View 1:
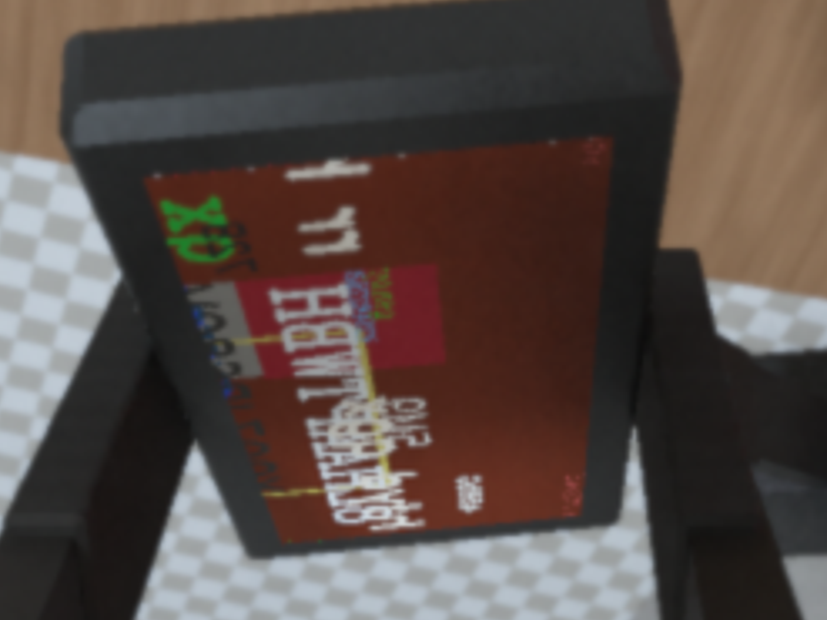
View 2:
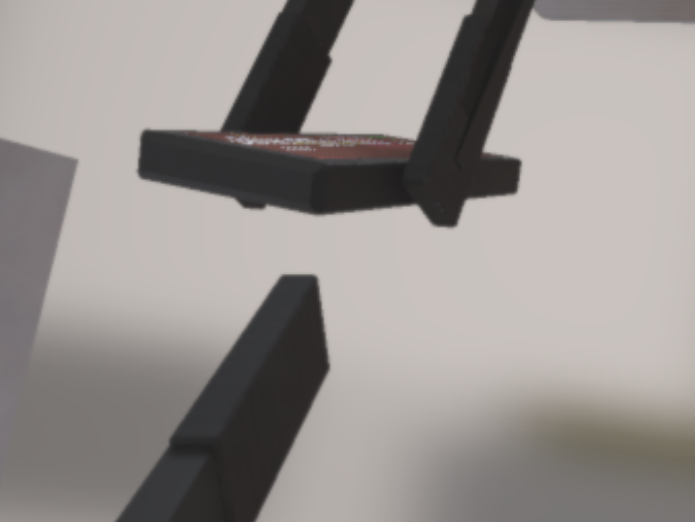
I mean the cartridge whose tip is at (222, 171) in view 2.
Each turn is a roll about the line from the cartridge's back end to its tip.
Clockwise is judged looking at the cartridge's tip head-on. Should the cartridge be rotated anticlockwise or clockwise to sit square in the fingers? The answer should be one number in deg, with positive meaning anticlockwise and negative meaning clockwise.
5.6
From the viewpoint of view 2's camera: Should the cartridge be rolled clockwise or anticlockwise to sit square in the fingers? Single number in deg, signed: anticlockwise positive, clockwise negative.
5.6
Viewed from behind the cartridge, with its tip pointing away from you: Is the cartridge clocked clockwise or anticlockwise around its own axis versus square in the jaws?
anticlockwise
